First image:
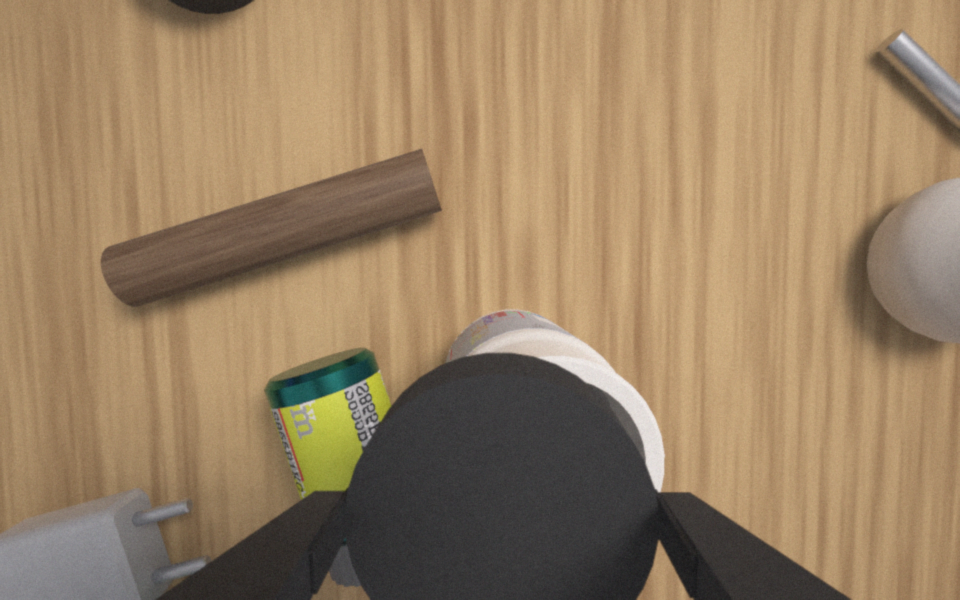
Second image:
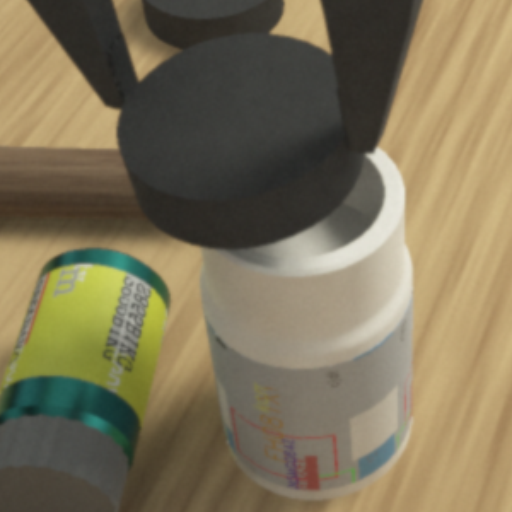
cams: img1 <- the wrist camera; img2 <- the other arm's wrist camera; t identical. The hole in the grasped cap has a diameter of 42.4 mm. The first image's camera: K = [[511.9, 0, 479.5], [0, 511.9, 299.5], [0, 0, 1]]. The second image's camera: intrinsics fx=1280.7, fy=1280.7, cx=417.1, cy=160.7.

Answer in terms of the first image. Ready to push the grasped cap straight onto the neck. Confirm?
Not yet. Swing the grasped cap's rear end 5 deg right, pivoting on its leading end. Shift the grasped cap 9.7 mm right and 3.3 mm to the far side. Then guide it straight on.
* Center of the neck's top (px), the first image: (554, 469)
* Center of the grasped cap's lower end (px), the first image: (499, 481)
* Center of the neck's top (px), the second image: (299, 193)
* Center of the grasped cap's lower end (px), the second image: (249, 162)
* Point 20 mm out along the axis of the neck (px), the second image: (292, 117)
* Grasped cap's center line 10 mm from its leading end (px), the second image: (239, 125)
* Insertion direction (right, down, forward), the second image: [0.00, 0.72, 0.70]
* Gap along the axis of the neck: 5.1 mm
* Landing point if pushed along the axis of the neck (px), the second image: (251, 181)
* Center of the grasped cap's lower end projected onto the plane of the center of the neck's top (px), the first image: (497, 469)
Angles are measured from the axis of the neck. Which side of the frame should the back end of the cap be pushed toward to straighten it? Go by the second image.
Right
